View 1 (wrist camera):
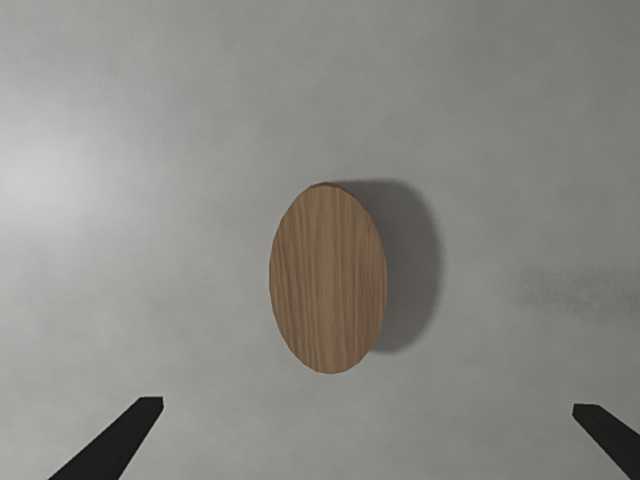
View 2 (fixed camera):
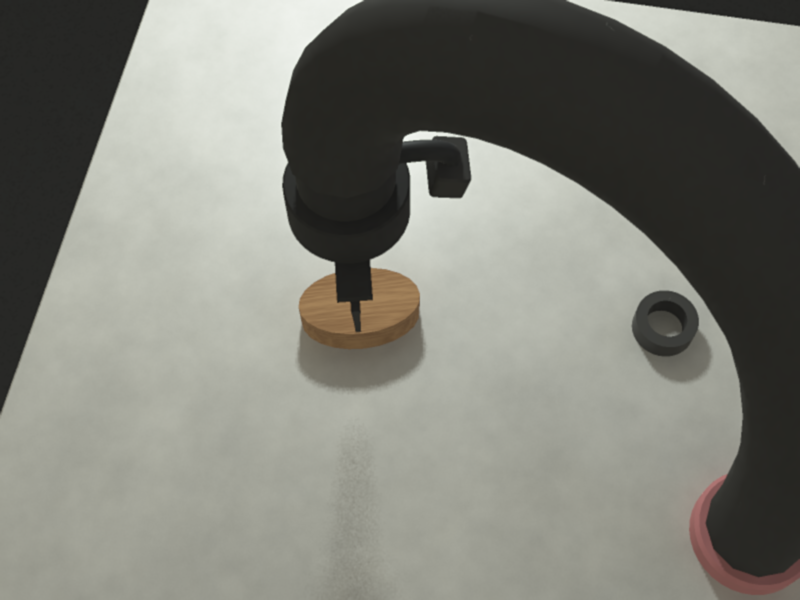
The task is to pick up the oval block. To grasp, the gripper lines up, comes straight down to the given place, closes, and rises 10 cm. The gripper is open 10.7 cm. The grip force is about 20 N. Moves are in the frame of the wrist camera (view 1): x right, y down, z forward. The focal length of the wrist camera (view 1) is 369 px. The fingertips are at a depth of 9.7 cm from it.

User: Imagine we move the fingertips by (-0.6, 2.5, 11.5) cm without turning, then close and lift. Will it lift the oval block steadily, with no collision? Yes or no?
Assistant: No
